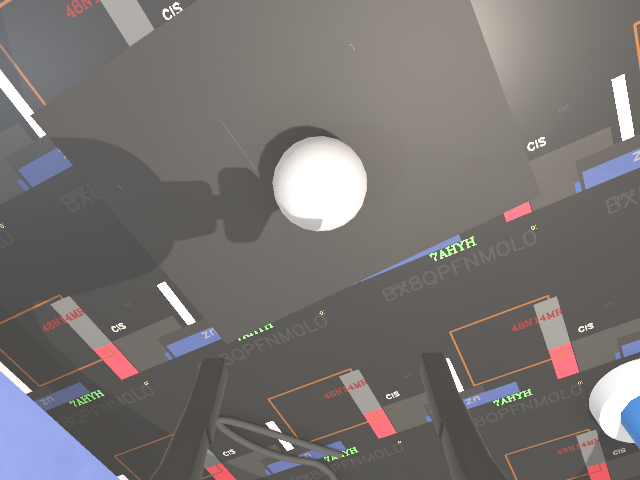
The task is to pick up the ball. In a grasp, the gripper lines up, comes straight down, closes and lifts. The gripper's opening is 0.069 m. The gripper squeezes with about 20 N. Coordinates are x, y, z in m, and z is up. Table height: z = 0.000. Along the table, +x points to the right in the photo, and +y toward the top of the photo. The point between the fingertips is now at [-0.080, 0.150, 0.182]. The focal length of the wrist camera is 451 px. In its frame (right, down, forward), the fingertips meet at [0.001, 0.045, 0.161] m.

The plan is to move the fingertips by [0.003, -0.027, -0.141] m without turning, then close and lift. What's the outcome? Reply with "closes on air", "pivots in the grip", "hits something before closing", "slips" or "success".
closes on air
